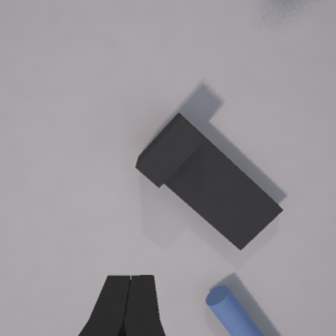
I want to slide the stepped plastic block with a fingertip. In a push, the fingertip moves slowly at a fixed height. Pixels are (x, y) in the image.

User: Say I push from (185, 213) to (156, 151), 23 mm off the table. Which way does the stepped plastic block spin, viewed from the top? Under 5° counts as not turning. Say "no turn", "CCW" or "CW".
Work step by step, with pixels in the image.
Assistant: In the image, it goes mostly up.
The center of mass is at (200, 175).
The push's line passes left of the center of mass.
Pushing up, left of the center of mass, turns it clockwise.
Answer: CW
